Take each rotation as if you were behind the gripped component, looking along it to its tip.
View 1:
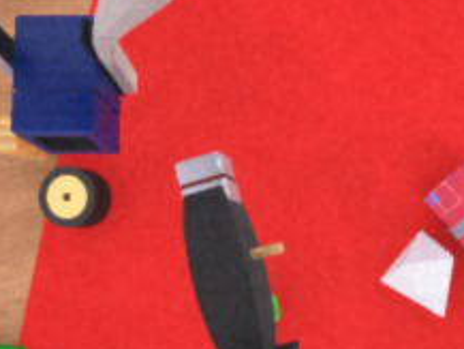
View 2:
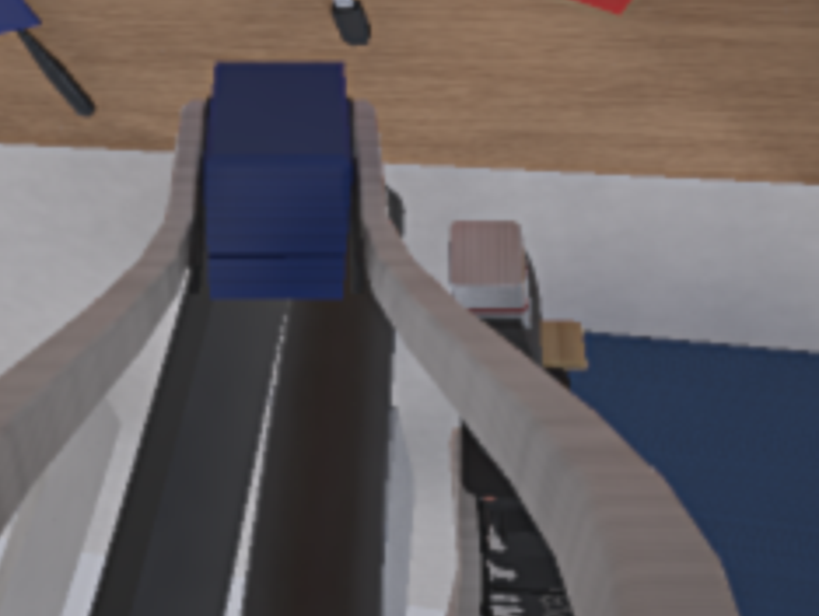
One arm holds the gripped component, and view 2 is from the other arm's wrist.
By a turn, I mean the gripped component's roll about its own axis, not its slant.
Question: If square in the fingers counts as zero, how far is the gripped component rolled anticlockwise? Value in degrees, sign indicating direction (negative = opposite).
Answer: 11
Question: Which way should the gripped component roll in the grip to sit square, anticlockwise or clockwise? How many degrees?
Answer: clockwise, 11°
